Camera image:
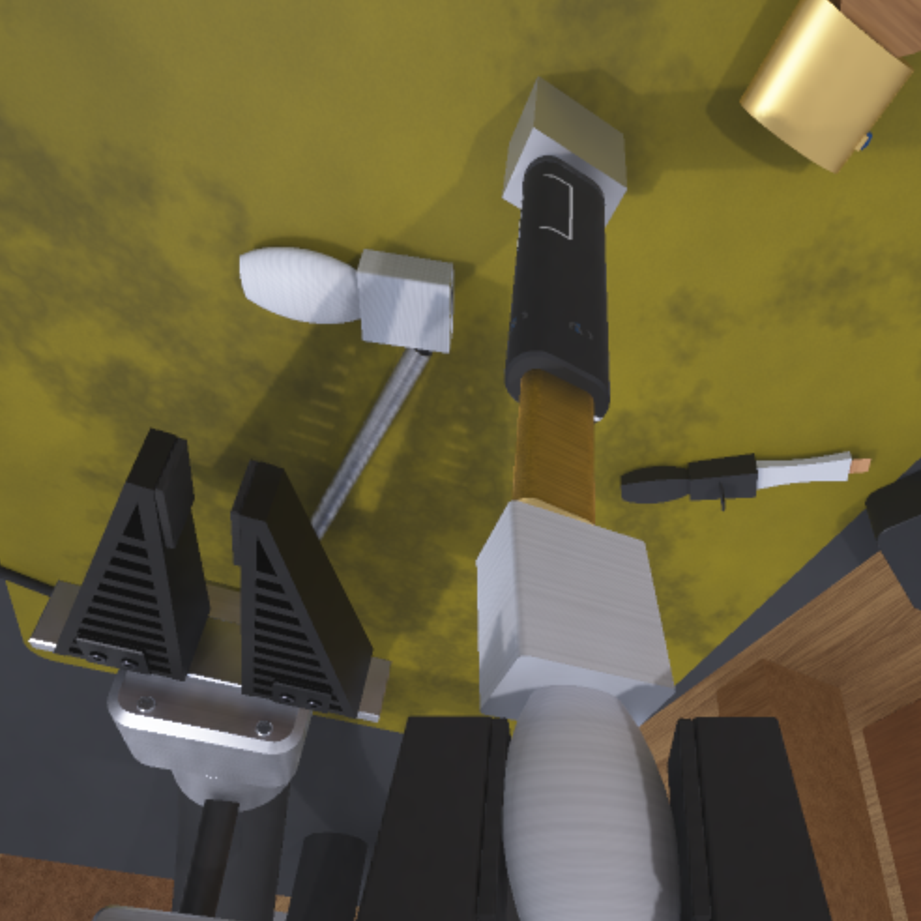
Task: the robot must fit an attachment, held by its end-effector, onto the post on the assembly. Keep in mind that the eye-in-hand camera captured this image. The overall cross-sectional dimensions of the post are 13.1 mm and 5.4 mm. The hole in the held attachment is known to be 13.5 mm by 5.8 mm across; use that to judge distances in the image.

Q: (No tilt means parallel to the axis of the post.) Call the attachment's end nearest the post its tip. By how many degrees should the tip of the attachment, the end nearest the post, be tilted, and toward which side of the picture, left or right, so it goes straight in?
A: 5.7° to the right

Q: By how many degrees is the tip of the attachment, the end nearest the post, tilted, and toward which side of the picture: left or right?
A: 5.7° to the left

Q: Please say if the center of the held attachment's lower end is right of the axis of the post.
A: yes

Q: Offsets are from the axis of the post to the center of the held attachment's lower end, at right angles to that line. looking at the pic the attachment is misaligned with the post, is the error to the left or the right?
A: to the right

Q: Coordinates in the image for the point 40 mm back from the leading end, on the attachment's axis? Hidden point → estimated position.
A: [592, 825]

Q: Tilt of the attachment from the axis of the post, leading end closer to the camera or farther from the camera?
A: farther

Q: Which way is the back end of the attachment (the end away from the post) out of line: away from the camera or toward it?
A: Toward it

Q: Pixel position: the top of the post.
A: [553, 521]

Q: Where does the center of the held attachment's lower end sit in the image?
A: [560, 551]

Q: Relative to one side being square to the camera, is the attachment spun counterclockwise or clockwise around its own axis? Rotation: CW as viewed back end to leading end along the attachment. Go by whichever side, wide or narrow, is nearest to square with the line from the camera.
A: clockwise

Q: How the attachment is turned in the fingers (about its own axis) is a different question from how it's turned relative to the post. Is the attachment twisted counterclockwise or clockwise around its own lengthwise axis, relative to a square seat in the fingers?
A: clockwise

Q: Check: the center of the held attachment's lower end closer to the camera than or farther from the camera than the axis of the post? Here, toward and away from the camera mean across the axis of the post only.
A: closer

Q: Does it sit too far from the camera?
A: No.
